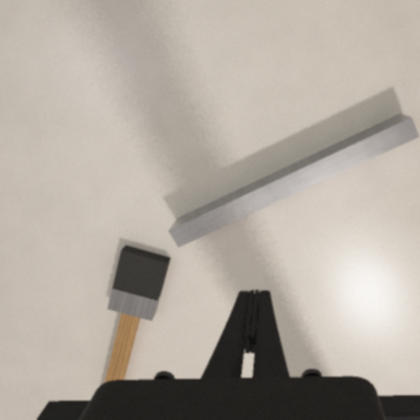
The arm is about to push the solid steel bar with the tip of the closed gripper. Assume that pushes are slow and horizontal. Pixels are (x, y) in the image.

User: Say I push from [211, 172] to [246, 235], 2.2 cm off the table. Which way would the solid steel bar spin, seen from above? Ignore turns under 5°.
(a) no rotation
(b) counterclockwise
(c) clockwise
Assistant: b
